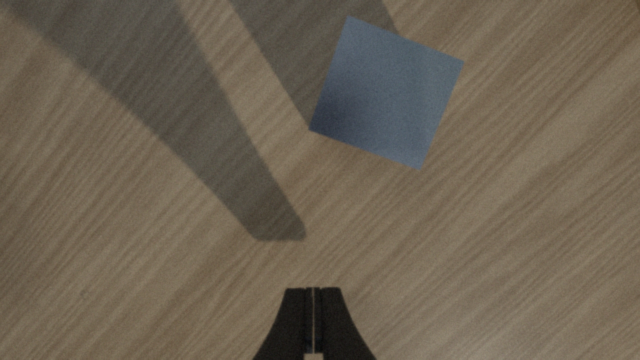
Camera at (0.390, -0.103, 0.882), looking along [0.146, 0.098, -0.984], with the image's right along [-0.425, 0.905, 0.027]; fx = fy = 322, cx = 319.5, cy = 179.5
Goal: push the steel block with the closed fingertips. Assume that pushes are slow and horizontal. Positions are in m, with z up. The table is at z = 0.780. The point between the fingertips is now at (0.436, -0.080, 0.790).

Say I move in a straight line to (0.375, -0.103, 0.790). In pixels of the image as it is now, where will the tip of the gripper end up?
(331, 72)

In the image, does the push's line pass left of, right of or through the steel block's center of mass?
Left of it

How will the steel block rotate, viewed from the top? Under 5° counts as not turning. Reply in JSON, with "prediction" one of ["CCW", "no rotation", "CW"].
{"prediction": "CW"}
